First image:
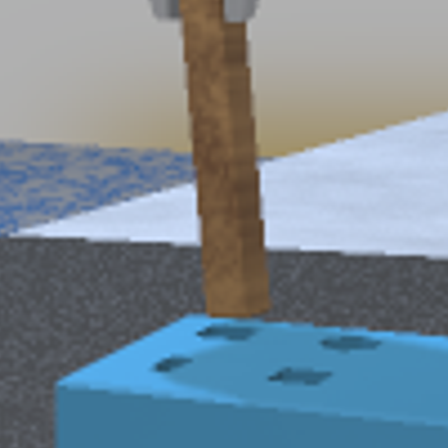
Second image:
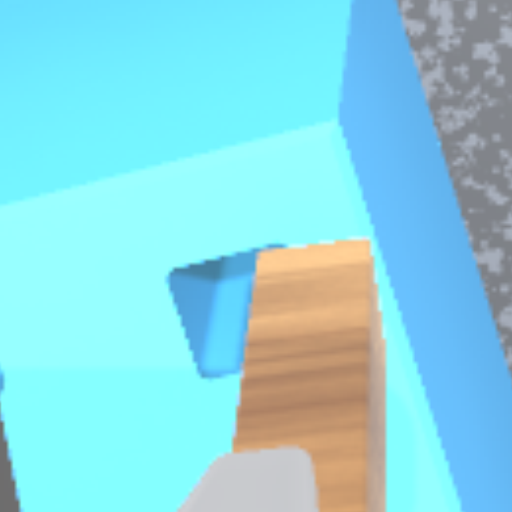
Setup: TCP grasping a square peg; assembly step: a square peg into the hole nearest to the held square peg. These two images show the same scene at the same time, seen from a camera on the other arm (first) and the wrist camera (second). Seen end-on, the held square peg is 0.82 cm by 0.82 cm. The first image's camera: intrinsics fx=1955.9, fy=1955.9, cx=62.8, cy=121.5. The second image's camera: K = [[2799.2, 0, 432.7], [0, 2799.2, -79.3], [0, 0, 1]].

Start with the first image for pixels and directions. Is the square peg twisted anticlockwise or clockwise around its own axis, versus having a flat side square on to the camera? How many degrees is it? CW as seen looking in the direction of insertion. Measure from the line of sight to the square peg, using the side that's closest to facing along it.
Hard to tell from this view: somewhere between 67° clockwise and 24° clockwise. I'd look again from closer, or from another side.

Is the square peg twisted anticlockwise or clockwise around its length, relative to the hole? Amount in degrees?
8° clockwise

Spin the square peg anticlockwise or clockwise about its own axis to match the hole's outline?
Anticlockwise

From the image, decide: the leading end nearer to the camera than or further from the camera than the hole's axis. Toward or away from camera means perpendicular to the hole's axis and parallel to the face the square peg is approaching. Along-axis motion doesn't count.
Further

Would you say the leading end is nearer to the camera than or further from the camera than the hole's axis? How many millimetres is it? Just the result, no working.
5.9 mm further

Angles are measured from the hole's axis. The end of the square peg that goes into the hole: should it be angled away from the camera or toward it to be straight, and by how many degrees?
Away from the camera, 6°
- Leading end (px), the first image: (239,314)
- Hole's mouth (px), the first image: (228,332)
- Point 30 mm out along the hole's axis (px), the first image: (225,156)
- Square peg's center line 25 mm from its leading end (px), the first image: (226,169)
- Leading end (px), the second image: (321,296)
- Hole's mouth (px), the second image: (243,311)
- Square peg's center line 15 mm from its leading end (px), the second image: (317,371)
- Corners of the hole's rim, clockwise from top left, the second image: (162,271), (286,239), (322,352), (201,382)
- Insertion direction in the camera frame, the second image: [0.01, -0.32, 0.95]
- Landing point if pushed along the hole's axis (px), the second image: (322,285)
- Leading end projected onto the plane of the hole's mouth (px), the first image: (239,324)

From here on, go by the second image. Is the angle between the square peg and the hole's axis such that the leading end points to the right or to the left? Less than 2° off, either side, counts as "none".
none
